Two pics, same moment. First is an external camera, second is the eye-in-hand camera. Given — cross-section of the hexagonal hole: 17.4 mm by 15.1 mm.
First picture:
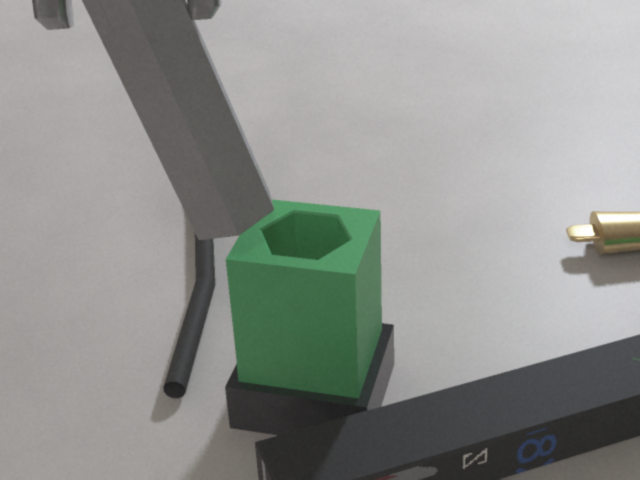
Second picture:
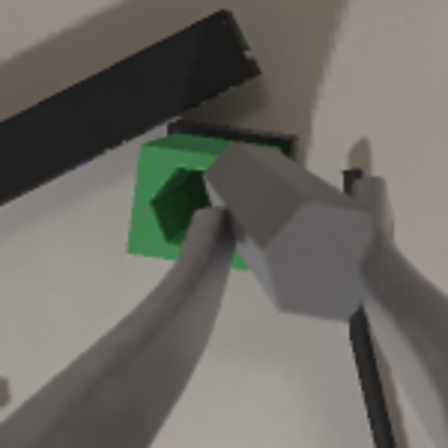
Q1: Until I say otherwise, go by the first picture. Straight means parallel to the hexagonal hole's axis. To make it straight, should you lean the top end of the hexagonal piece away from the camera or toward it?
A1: toward

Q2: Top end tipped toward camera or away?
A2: away

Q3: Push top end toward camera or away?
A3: toward

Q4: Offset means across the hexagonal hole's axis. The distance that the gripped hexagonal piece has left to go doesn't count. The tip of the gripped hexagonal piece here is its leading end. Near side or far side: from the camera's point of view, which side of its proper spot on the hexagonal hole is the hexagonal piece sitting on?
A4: Near side

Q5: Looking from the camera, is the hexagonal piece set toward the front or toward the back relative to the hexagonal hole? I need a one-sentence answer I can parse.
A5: It is set toward the front.

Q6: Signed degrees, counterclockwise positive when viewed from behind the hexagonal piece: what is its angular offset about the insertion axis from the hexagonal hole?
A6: -6

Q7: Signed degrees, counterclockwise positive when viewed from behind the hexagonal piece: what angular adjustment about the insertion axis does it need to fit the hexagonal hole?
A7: +6

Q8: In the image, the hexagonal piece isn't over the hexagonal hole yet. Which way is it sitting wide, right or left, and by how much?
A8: Left, 12.7 mm

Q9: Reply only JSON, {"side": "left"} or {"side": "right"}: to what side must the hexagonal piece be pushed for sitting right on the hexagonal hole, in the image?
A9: {"side": "right"}

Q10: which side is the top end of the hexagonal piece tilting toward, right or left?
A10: left
